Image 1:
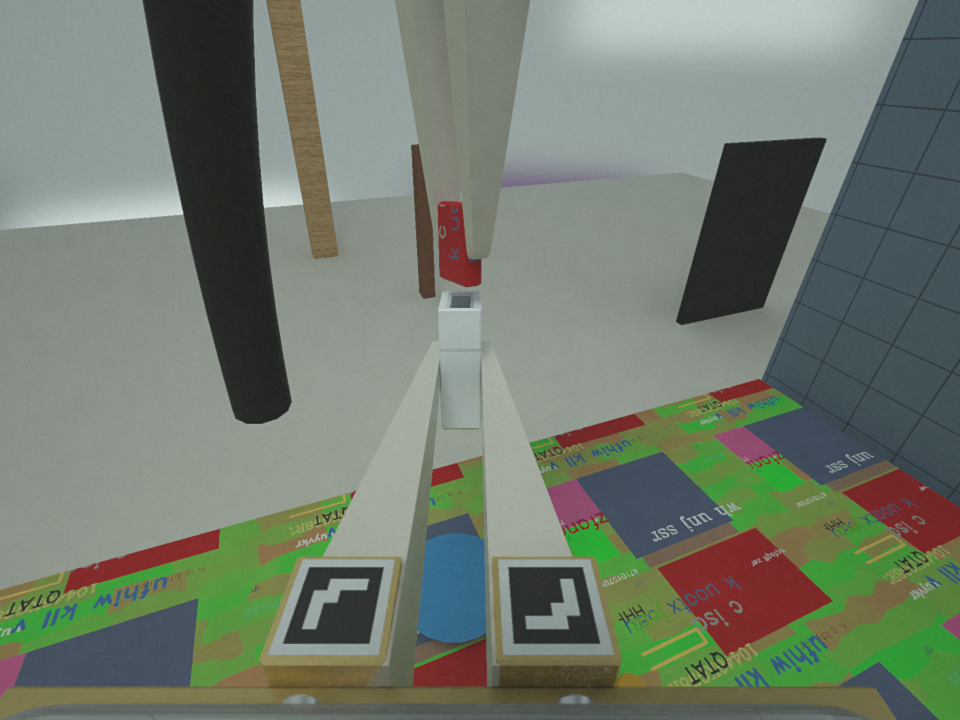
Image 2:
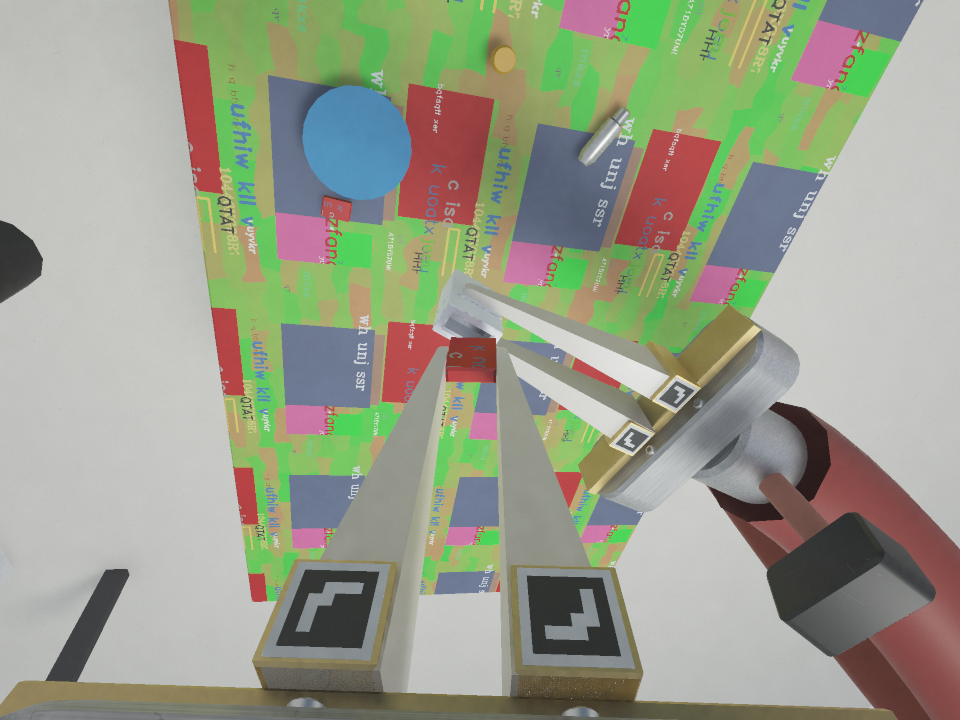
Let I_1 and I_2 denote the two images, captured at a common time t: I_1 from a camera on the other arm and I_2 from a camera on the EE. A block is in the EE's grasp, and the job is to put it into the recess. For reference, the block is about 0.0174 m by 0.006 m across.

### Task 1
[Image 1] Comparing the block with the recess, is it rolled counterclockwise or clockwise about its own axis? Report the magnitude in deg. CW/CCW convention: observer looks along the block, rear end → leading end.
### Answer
Counterclockwise, 31 degrees

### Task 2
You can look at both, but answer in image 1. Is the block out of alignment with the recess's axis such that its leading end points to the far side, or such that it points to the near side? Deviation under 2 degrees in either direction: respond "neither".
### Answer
neither

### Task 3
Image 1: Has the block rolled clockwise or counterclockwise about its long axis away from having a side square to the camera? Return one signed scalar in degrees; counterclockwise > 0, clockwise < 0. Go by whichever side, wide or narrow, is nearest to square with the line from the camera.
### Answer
+29

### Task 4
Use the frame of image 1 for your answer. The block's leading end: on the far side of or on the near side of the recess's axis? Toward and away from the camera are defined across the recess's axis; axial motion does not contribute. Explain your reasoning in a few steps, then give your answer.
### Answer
Image 1: leading end at [459, 282], recess at [460, 299]
Image 2: leading end at [473, 343], recess at [467, 331]
Let g be the gap along the axis, d the offset away from image 1's camera, and s the offset to the right in image 1
s ≈ -0.2 mm
In image 1 it looks 5.7 mm out along the axis: 0.97 g + 0.25 d = 5.7
In image 2 it looks 2.7 mm across the axis (right is positive): -0.91 d + 0.42 s = 2.7
Solving: g = 6.7 mm, d = -3.1 mm
So: Near side

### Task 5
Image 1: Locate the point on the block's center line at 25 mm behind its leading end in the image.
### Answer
[458, 202]

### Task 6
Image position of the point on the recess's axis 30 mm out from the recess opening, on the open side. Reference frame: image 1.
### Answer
[459, 207]

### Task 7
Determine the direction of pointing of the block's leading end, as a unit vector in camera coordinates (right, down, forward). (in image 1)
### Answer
[0.00, 0.93, 0.36]

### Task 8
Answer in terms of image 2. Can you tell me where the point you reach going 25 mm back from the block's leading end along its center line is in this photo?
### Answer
[470, 376]

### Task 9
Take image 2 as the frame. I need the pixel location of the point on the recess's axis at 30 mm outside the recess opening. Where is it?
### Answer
[464, 369]

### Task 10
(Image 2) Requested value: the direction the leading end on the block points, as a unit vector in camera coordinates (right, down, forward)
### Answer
[0.04, -0.47, 0.88]

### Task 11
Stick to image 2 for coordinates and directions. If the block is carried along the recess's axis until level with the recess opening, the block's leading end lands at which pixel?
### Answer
[474, 335]

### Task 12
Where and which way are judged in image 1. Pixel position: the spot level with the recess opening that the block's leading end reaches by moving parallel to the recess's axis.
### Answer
[459, 302]
